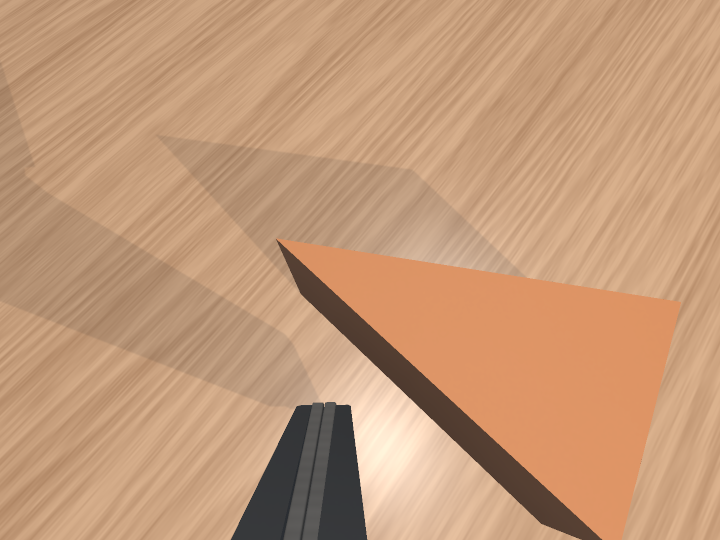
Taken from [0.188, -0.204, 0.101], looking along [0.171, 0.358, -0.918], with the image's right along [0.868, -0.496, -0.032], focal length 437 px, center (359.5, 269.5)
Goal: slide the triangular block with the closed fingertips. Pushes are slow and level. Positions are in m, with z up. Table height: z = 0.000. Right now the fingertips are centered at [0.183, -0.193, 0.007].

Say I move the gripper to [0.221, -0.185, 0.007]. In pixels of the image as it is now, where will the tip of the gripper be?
[460, 299]

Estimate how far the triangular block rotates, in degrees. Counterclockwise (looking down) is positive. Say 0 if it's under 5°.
-41

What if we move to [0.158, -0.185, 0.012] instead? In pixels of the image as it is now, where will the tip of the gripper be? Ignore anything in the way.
[188, 449]

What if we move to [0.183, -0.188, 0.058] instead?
[249, 334]

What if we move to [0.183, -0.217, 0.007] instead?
[386, 539]
